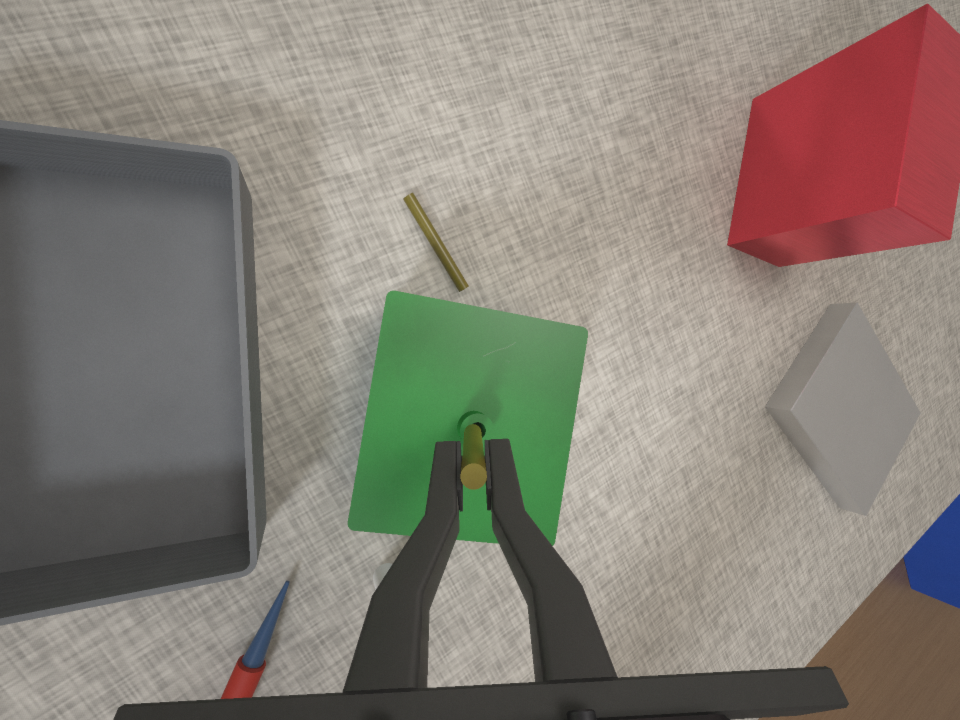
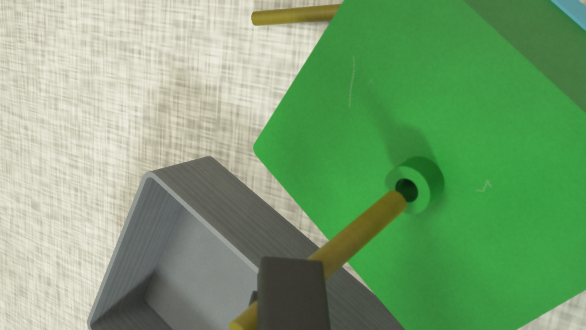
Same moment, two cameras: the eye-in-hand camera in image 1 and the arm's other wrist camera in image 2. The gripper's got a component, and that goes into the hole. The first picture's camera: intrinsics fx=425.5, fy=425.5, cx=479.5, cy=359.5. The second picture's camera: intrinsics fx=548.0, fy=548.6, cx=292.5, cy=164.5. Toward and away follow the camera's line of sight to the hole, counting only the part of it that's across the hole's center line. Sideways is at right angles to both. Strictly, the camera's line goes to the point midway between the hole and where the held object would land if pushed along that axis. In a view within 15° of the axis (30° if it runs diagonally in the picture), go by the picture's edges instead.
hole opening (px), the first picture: (477, 430)
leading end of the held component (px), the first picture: (472, 432)
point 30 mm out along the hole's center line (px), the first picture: (493, 446)
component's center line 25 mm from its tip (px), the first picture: (473, 447)
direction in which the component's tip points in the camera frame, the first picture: [-0.02, -0.02, 1.00]
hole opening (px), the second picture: (406, 190)
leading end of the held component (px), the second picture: (395, 201)
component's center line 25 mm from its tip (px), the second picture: (337, 251)
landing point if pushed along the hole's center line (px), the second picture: (402, 196)
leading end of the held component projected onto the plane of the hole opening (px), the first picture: (471, 431)
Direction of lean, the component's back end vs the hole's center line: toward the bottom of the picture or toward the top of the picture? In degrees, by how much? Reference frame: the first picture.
1 degree down
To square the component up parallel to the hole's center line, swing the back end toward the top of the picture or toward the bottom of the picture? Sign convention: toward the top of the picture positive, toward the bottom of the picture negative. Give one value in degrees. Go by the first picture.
1
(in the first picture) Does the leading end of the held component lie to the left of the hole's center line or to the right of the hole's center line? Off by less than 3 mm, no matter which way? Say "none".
none
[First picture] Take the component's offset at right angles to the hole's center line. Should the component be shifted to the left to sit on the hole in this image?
No
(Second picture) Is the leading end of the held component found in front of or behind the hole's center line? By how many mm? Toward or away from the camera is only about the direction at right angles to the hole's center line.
2 mm behind
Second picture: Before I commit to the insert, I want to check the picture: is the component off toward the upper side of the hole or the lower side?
It's off toward the lower side in the picture.
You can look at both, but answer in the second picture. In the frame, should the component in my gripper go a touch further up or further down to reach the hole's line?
up
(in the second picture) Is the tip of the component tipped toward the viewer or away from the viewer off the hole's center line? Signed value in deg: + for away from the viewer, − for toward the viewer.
-9
